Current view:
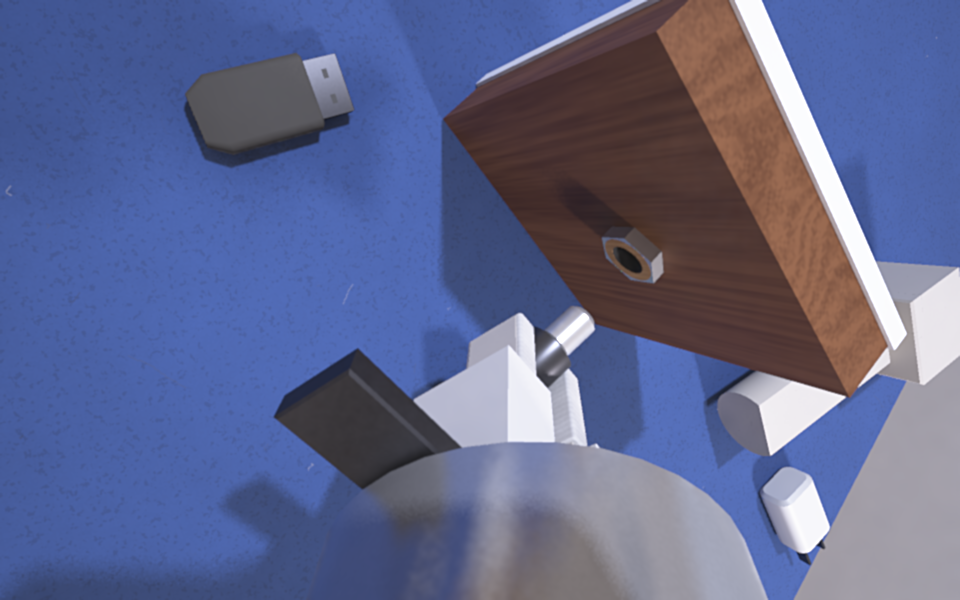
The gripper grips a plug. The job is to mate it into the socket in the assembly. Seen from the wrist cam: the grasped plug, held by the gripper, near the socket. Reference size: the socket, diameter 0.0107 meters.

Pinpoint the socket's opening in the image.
(627, 260)

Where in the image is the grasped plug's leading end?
(585, 315)

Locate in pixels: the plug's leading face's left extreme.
(576, 307)

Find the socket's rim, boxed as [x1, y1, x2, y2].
[612, 246, 642, 273]

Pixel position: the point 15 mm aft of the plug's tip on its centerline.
(548, 349)

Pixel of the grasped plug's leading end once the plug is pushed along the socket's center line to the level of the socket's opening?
(627, 269)

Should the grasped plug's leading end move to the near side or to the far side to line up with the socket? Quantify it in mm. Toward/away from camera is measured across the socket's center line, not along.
5 mm to the near side

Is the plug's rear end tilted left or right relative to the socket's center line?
Left

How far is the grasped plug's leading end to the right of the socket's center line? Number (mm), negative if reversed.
+2

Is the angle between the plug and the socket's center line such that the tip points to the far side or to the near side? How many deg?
2° to the far side

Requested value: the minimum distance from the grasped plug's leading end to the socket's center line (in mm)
5
